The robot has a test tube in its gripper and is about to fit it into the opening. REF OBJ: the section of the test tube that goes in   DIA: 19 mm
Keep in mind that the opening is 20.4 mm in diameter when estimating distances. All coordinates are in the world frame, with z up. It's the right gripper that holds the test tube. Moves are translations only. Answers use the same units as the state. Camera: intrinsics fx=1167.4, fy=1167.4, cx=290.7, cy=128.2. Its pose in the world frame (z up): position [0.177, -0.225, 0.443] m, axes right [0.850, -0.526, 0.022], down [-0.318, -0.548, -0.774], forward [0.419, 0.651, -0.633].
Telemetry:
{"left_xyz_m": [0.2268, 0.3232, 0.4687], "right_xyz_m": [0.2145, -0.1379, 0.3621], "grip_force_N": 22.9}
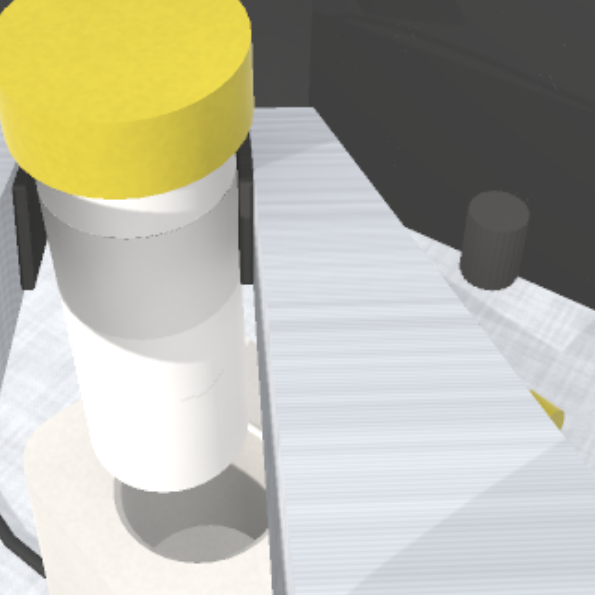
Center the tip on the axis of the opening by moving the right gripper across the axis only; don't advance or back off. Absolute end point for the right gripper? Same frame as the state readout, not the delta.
[0.2172, -0.1402, 0.3621]
